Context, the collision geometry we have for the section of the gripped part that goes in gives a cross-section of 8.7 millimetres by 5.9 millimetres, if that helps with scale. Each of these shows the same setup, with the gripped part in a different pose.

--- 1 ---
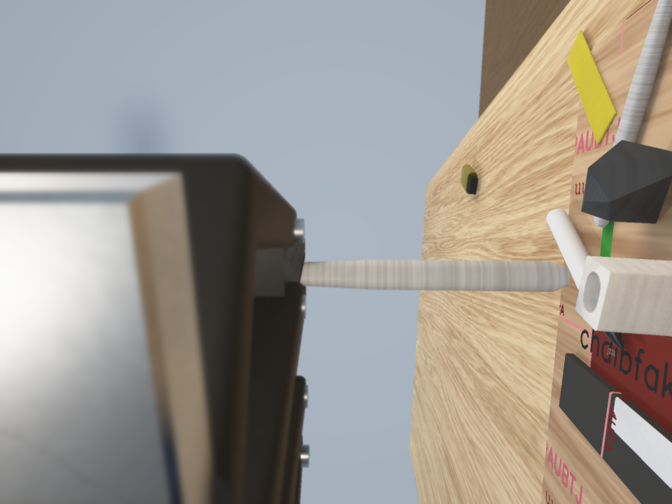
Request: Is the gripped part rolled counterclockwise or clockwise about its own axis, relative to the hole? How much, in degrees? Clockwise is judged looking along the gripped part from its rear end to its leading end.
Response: 29 deg counterclockwise

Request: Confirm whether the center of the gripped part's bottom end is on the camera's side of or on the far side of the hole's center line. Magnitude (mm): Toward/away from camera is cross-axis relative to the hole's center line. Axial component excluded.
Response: 8.9 mm to the far side

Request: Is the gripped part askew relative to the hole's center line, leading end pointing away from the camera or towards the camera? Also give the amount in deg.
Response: 1 deg away

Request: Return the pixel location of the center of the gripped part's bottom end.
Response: (566, 276)

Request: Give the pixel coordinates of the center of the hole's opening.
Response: (591, 292)

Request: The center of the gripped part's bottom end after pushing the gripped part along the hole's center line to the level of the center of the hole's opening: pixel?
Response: (576, 277)

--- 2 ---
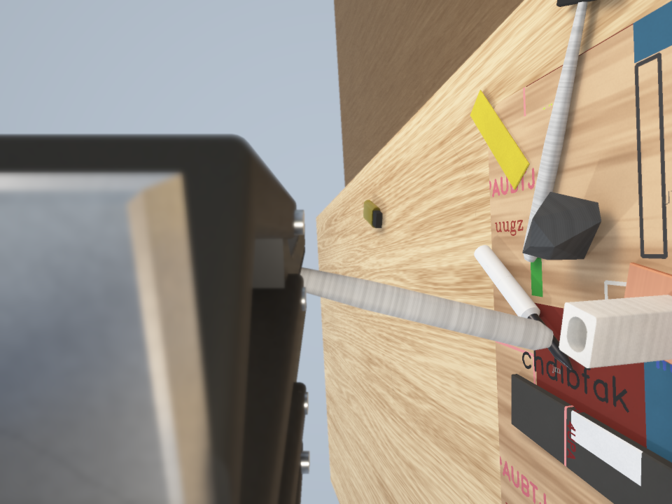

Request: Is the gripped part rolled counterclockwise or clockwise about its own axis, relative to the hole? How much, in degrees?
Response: 17 deg counterclockwise

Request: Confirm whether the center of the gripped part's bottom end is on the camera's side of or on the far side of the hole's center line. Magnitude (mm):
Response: 1.5 mm to the camera's side

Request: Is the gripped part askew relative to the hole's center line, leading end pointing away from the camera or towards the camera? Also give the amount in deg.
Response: 7 deg towards

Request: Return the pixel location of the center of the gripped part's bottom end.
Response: (549, 338)

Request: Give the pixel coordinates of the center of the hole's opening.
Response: (576, 334)

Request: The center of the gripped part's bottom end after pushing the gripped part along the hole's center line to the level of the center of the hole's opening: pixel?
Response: (580, 336)

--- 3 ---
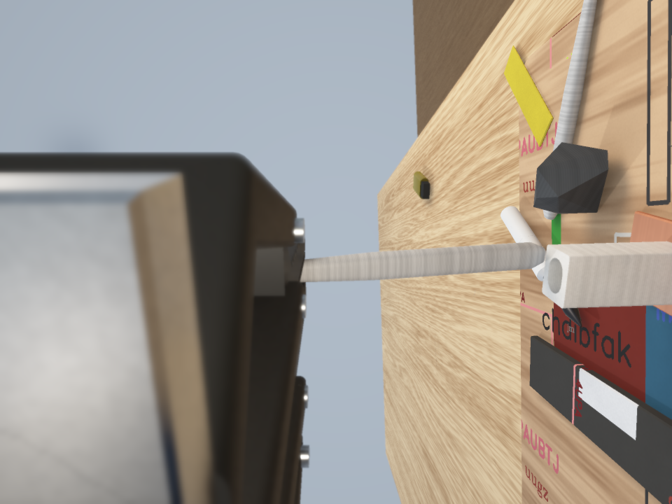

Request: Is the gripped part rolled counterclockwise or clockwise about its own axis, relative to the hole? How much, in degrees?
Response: 2 deg clockwise

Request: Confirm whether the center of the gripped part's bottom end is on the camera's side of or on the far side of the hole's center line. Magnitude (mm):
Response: 6.9 mm to the far side

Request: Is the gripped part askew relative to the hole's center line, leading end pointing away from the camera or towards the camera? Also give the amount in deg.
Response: 6 deg away

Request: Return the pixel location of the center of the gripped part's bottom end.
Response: (541, 254)

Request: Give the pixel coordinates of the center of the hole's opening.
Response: (554, 275)

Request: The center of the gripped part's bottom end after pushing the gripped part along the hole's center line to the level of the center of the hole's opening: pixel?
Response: (542, 254)

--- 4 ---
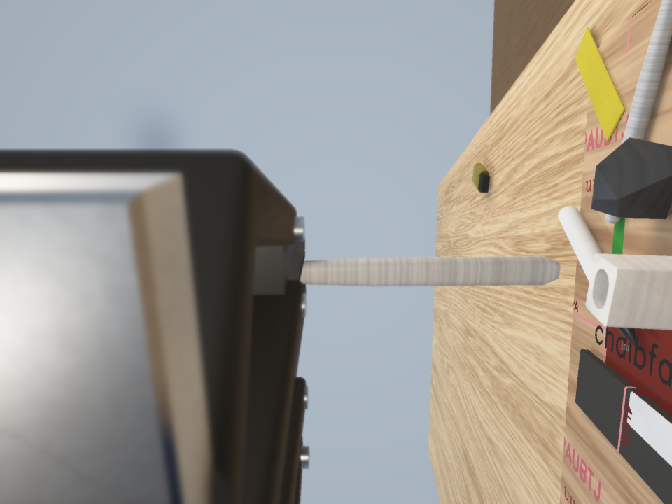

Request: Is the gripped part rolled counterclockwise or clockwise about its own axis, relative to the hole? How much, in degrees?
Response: 0 deg

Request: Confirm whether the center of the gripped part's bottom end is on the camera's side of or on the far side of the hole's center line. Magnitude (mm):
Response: 12.2 mm to the far side

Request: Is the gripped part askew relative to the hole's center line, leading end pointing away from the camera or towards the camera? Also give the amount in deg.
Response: 7 deg away

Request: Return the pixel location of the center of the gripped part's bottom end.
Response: (557, 270)

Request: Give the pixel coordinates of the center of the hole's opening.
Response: (600, 289)

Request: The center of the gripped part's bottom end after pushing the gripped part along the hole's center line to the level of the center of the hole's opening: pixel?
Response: (581, 271)

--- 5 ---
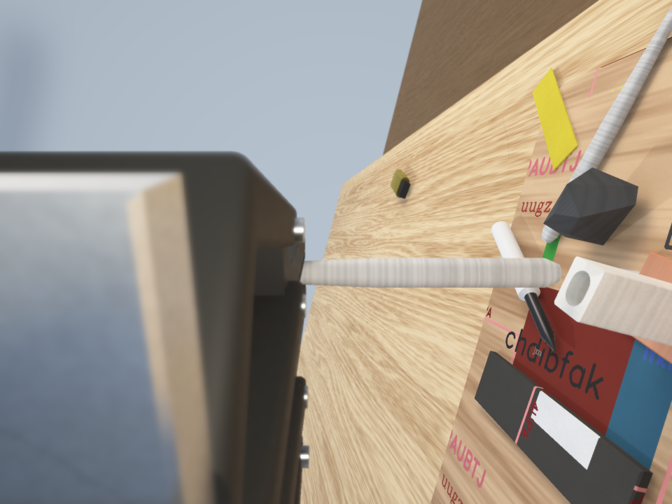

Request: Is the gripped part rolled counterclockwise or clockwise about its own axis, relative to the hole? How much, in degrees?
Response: 22 deg counterclockwise

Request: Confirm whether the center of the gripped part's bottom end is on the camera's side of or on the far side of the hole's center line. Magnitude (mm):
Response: 2.6 mm to the far side

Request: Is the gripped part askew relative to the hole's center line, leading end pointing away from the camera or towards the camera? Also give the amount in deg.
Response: 8 deg towards

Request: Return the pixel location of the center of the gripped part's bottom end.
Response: (558, 272)

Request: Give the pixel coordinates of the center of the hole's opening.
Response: (577, 288)

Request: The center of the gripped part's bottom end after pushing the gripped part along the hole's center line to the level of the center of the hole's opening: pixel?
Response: (574, 277)

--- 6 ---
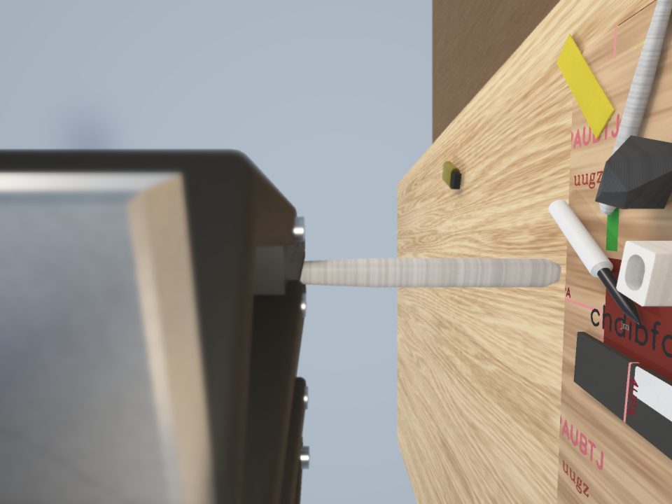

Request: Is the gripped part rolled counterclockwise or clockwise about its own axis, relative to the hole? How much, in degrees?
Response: 0 deg

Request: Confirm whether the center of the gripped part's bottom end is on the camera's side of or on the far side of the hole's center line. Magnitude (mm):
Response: 0.0 mm

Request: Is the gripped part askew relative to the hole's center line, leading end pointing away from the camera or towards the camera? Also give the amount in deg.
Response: 0 deg

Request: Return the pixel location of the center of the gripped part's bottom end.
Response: (558, 272)

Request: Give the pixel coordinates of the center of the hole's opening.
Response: (634, 272)

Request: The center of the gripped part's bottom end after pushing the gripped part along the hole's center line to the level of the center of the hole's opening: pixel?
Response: (634, 272)

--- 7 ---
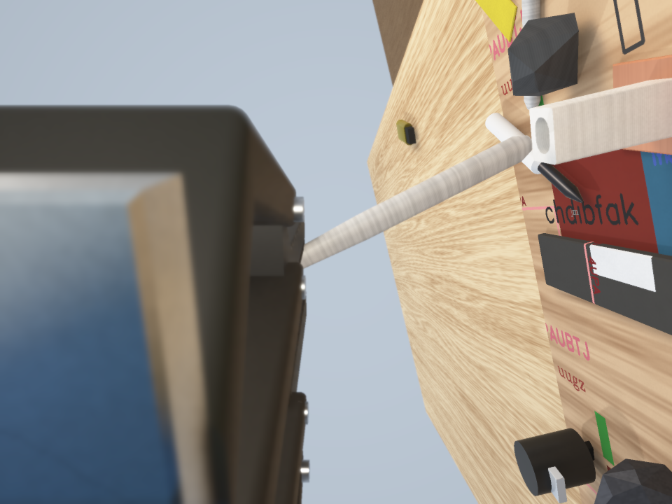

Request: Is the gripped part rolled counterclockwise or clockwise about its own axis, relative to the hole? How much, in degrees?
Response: 28 deg clockwise

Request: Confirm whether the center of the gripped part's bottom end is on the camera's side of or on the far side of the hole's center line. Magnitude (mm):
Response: 1.1 mm to the camera's side

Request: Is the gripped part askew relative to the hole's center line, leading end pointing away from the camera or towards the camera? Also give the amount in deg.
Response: 2 deg away

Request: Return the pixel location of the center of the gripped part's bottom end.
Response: (528, 143)

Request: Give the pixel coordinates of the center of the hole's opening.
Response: (542, 135)

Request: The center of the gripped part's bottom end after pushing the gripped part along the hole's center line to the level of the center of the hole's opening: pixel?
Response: (544, 139)
